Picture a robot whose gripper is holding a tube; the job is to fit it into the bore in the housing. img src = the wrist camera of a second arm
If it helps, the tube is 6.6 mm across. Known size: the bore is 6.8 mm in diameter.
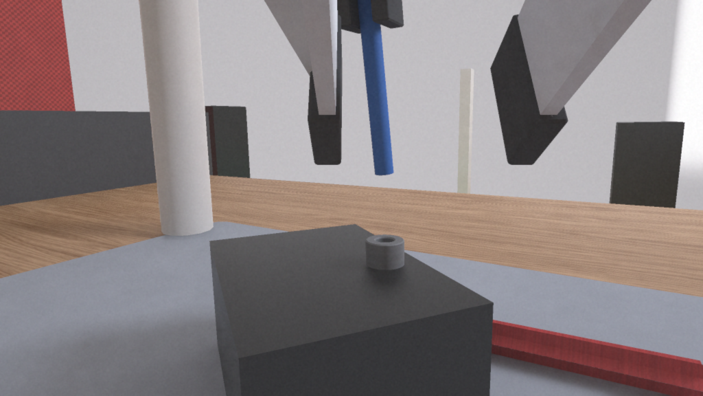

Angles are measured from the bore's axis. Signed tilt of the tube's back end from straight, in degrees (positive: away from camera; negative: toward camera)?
-5°
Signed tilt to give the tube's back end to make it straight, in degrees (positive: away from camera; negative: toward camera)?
+5°
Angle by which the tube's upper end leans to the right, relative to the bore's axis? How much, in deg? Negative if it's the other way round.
-5
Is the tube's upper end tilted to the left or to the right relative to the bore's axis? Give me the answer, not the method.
left
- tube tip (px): [384, 173]
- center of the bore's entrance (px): [384, 239]
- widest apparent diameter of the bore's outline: 19 px
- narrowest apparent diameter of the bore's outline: 5 px
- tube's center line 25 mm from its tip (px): [377, 99]
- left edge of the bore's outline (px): [375, 239]
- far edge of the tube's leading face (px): [384, 171]
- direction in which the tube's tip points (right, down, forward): [0.11, 0.96, 0.25]
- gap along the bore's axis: 24.6 mm
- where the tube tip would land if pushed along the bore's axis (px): [384, 241]
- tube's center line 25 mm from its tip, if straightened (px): [383, 99]
